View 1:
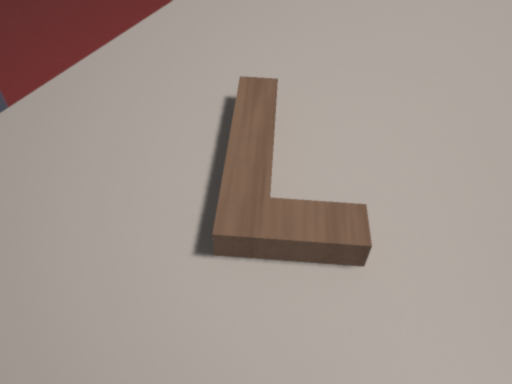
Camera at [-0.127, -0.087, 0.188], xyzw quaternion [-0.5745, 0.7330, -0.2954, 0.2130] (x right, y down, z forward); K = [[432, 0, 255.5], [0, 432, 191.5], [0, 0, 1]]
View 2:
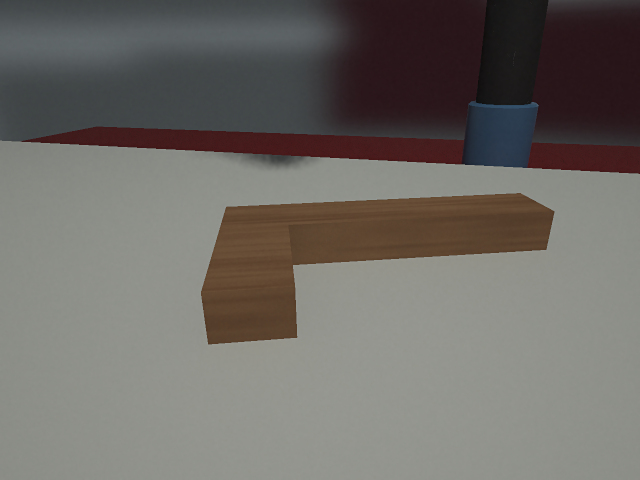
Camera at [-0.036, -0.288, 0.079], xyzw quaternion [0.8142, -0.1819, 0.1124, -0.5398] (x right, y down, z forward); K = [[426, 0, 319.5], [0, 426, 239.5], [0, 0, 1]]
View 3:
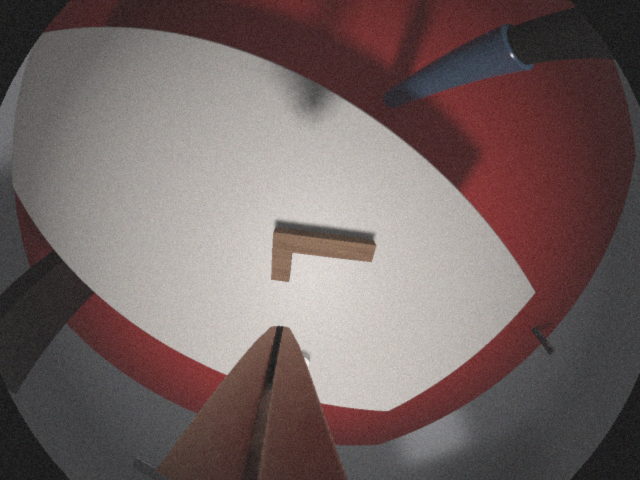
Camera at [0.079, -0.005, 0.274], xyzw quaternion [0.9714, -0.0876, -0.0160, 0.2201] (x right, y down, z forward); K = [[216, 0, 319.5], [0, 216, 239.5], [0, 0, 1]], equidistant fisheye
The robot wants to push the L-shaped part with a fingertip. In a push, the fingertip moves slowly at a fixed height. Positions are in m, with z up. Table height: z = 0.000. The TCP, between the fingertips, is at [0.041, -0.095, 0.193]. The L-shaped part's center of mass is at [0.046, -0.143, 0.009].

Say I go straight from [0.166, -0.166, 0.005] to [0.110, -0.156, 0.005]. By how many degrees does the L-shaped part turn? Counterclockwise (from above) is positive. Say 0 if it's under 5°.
0
